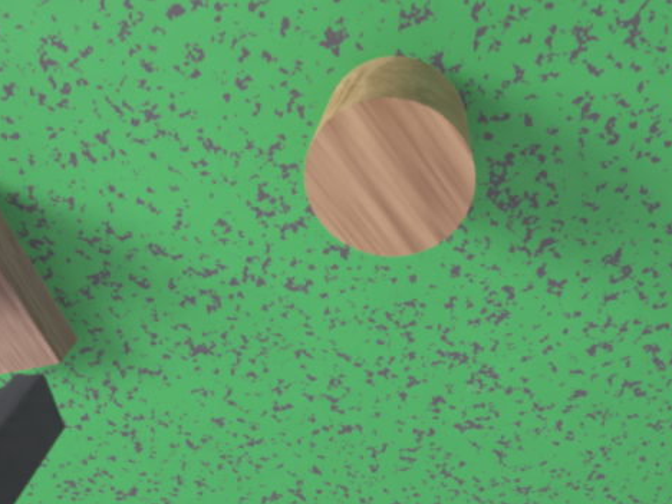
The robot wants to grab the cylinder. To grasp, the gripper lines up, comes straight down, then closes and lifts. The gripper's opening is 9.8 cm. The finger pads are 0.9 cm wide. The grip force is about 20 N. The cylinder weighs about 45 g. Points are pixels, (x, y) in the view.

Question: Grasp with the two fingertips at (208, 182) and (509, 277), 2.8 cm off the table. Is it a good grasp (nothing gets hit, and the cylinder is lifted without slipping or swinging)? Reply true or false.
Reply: false
